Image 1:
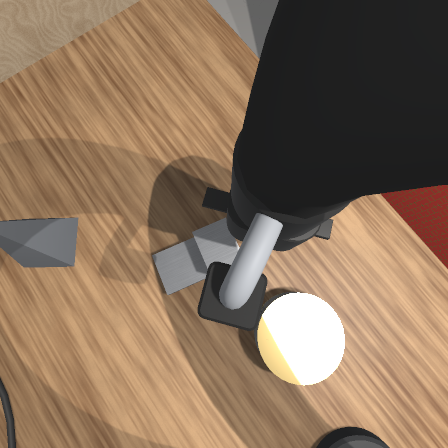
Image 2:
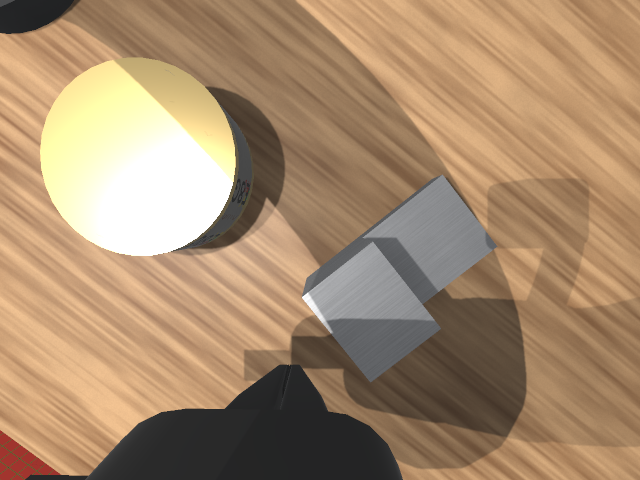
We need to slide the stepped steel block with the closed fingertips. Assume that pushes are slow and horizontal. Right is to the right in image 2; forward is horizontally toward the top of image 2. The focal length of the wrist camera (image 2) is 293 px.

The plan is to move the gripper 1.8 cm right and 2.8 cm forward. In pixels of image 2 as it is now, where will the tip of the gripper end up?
[331, 310]

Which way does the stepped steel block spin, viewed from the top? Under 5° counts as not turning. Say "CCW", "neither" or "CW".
CW

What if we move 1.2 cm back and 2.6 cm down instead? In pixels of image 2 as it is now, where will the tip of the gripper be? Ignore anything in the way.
[295, 368]

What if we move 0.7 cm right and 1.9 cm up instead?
[301, 396]
